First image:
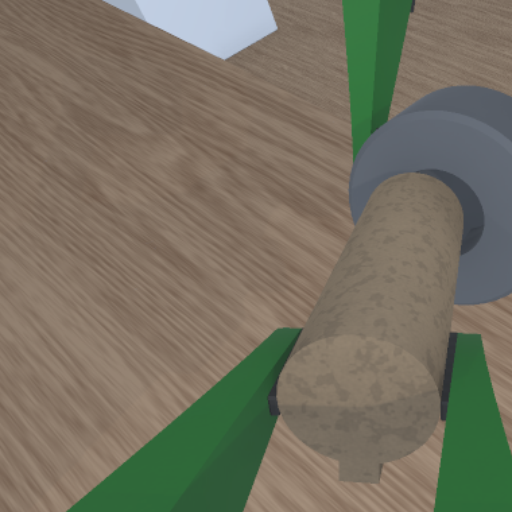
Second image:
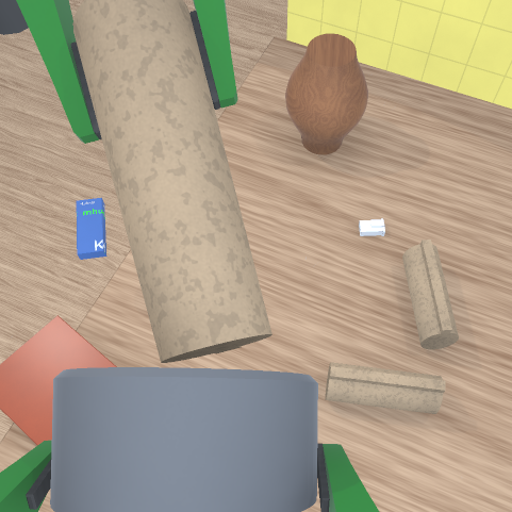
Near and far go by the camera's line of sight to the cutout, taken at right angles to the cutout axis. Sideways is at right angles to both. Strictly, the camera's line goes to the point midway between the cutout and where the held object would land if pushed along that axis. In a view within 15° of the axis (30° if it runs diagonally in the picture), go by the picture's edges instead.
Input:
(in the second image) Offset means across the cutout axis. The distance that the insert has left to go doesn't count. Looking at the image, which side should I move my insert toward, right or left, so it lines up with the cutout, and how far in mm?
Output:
Left, 4.4 mm
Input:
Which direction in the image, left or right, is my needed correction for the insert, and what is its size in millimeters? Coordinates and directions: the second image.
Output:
Left, 4.4 mm
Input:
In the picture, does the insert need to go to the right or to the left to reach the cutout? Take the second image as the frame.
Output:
It needs to go to the left.
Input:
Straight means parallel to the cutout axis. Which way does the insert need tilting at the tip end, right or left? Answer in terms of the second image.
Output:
Left
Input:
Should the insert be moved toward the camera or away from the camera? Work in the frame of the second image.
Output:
away from the camera
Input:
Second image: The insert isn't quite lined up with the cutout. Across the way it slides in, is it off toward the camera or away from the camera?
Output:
toward
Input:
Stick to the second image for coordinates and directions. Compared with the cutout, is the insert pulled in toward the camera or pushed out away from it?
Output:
Pulled in
